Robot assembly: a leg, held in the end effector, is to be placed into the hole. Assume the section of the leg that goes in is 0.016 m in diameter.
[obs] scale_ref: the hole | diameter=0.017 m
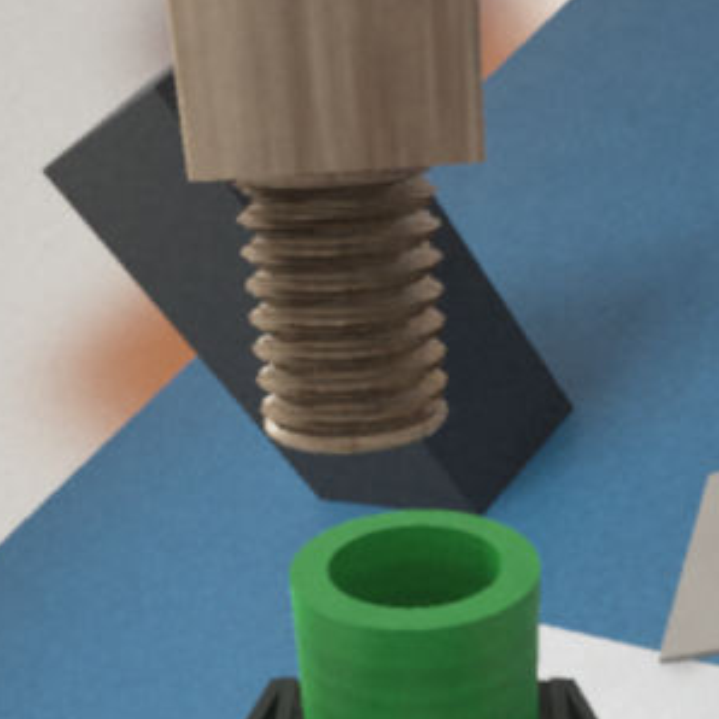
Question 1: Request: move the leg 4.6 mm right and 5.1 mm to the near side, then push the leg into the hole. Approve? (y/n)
No. That move goes the wrong way. Swing the leg's rear end 2 degrees to the near side, pivoting on its tip. Move the leg 4.6 mm right and 5.1 mm to the far side. Then slide it straight in.
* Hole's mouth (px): [414, 563]
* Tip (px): [356, 423]
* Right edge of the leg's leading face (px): [441, 417]
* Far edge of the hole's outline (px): [411, 525]
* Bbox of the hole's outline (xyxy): [327, 525, 502, 608]
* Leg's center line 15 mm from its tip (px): [341, 242]
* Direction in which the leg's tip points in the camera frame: [0.05, 0.89, 0.45]
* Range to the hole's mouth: 10.5 cm
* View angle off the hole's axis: 62 degrees
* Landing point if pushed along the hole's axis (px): [367, 592]
